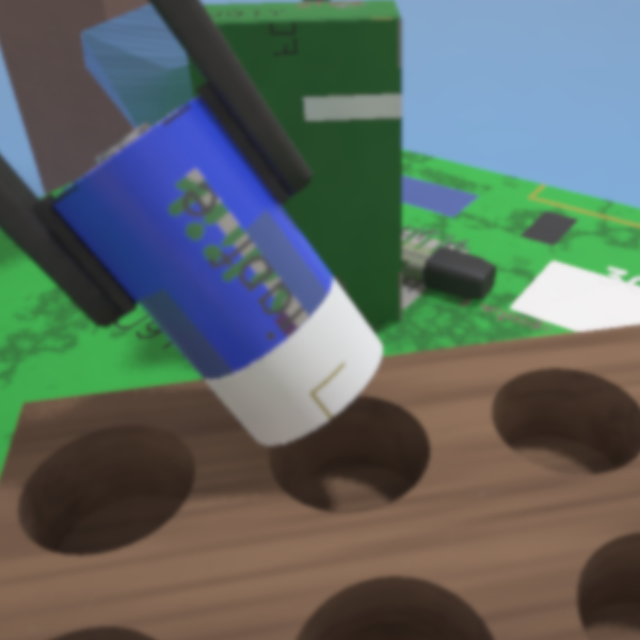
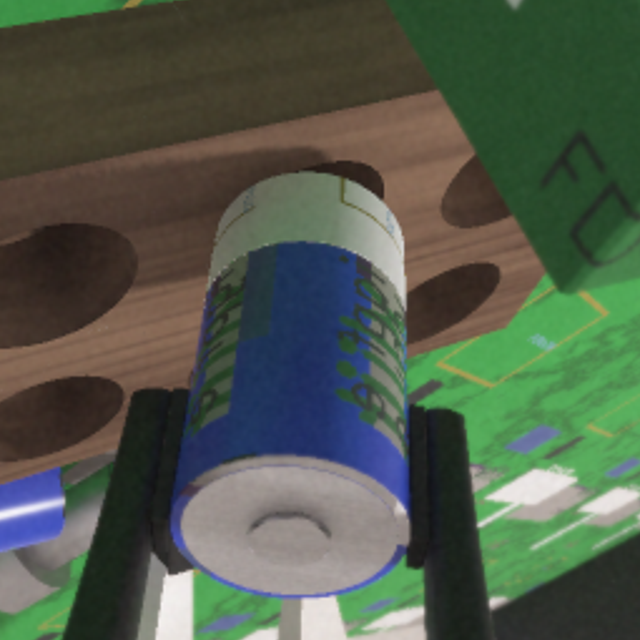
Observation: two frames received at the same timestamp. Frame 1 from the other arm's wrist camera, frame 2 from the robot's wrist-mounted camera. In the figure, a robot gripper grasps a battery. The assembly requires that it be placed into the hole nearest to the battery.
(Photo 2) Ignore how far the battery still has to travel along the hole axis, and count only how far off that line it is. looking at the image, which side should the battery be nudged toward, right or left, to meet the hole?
right
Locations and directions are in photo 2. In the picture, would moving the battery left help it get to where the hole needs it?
No
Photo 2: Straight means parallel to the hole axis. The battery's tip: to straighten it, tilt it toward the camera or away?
Toward, by 28°.
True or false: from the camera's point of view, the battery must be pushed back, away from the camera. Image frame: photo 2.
True
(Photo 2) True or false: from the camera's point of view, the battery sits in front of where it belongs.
True
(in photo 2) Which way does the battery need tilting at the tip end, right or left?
Left
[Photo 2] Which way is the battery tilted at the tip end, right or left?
Right
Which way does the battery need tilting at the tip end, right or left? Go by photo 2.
Left
